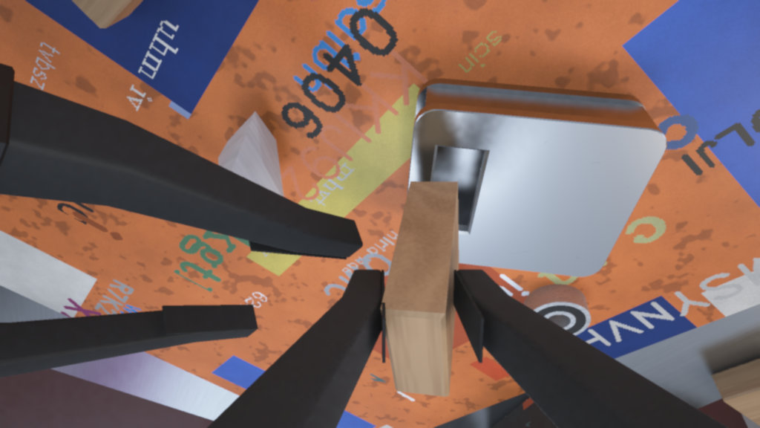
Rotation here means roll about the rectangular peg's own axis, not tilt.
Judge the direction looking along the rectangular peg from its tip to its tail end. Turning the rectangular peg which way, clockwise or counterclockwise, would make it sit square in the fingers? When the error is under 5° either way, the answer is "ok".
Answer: Counterclockwise
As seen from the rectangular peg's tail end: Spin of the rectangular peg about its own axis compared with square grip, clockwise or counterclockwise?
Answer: Counterclockwise
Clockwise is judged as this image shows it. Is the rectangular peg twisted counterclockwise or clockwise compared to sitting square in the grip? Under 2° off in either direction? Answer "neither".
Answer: Counterclockwise
